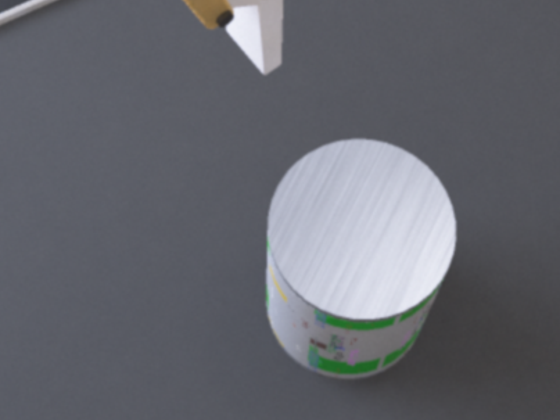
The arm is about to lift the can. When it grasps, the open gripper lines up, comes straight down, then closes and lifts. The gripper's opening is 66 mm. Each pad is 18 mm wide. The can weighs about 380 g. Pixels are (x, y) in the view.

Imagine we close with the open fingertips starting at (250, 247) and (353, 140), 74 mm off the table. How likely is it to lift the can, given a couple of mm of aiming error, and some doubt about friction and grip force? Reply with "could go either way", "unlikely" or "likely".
unlikely
